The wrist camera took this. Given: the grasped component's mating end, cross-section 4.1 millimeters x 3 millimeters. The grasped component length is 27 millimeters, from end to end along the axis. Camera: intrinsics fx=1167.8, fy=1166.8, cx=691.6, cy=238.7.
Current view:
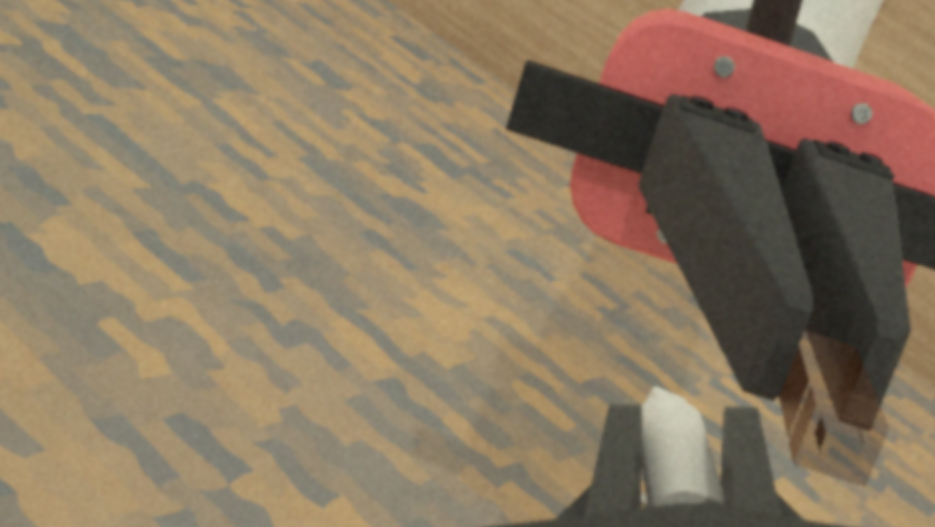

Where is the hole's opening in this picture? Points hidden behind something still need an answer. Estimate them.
[841, 447]

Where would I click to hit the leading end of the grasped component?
[664, 403]

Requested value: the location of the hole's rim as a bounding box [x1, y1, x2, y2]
[818, 429, 865, 466]

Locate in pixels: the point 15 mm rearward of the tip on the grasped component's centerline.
[677, 463]

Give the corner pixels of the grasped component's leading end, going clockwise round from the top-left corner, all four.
[653, 385], [686, 398], [674, 421], [642, 407]

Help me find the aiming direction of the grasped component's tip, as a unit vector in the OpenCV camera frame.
[-0.11, -0.27, 0.96]

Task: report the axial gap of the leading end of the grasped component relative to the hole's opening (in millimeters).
1.5

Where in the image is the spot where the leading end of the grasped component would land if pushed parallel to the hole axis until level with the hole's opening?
[664, 398]

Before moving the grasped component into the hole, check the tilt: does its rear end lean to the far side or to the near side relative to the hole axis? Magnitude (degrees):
2 degrees to the far side

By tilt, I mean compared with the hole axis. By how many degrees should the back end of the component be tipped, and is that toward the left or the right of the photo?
6°, toward the left.

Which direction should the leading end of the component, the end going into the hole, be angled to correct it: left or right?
right

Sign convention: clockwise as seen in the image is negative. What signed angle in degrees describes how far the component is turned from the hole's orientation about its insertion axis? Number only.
-8

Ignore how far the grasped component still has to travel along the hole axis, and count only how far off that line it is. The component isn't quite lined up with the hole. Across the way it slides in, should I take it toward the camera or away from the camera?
away

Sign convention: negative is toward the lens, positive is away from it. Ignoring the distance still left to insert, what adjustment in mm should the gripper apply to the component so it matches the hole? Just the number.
9.2

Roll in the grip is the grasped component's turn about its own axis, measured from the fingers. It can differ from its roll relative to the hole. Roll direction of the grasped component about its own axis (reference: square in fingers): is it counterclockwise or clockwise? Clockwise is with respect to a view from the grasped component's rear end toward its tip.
Clockwise

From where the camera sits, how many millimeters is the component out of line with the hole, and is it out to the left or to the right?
19.3 mm, to the left

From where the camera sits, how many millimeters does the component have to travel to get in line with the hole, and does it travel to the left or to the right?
19.3 mm, to the right

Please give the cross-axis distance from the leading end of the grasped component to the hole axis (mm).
21.4
